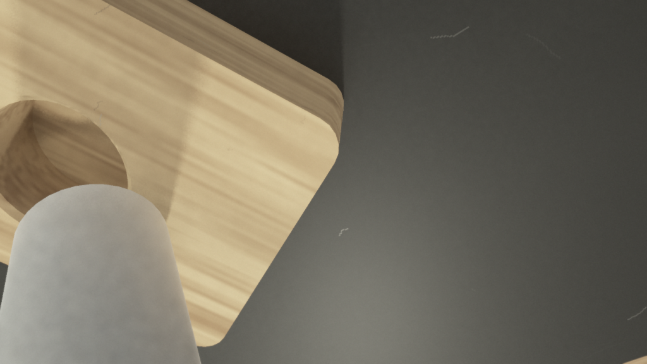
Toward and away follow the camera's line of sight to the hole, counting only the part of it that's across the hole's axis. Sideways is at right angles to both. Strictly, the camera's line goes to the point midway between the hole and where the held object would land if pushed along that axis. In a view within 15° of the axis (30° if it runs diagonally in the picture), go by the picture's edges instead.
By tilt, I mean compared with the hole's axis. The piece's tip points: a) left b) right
a
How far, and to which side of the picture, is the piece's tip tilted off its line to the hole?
20° to the left
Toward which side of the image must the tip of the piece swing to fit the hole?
Right
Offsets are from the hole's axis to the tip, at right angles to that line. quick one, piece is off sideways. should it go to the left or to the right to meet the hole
to the left
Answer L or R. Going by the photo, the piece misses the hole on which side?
R
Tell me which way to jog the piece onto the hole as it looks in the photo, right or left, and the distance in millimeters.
Left, 20.5 millimeters
